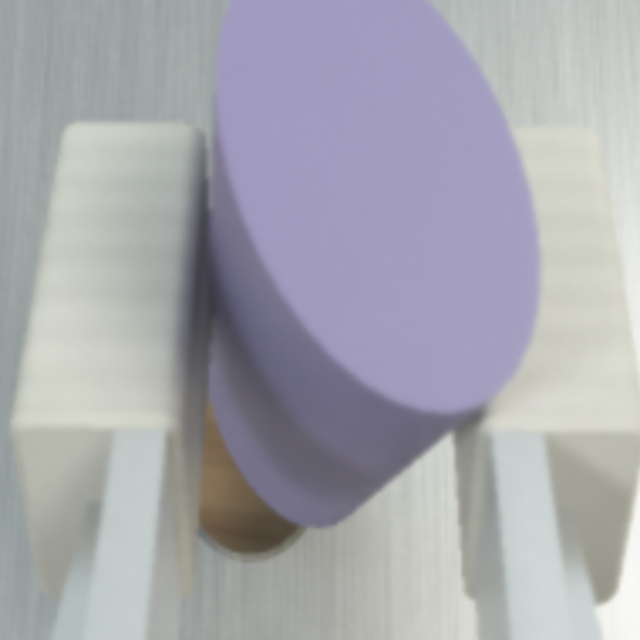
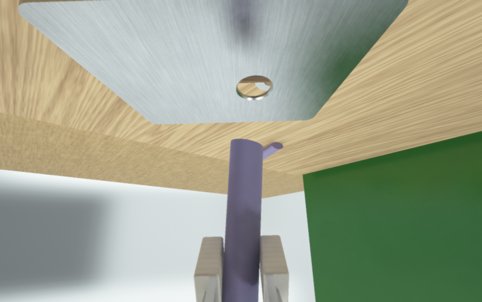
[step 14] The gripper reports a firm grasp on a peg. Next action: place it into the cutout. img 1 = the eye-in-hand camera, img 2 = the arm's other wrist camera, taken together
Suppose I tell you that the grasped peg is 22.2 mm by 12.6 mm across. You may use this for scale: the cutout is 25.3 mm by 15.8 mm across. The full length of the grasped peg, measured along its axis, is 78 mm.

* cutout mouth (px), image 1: (252, 418)
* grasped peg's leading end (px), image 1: (286, 396)
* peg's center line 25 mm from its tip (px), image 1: (304, 350)
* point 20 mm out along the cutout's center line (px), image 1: (243, 386)
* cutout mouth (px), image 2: (254, 89)
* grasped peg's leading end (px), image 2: (247, 145)
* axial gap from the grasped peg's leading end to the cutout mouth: 0.027 m
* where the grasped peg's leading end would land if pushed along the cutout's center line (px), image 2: (245, 87)
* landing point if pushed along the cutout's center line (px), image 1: (292, 437)
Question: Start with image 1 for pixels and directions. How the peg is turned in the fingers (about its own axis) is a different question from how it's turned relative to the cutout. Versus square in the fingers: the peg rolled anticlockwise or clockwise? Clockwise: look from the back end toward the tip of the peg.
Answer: anticlockwise
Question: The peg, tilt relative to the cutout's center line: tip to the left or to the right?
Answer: left
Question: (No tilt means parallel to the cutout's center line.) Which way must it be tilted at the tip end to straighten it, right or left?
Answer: right
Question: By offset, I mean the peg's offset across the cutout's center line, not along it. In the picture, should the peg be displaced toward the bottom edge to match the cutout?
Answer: No
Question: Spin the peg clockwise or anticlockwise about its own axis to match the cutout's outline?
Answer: clockwise
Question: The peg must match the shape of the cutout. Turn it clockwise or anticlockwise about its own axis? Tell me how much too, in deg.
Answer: clockwise, 22 degrees
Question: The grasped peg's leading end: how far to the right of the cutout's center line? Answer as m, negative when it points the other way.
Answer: 0.004
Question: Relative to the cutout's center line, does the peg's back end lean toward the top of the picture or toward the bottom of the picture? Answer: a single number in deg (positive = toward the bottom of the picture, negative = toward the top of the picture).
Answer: 1
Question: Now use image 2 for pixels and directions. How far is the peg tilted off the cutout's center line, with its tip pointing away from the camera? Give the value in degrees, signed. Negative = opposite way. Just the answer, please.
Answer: 1
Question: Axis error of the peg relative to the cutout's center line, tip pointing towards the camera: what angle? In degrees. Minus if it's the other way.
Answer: -1
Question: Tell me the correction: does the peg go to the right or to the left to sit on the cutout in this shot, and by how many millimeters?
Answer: To the right, 4 millimeters
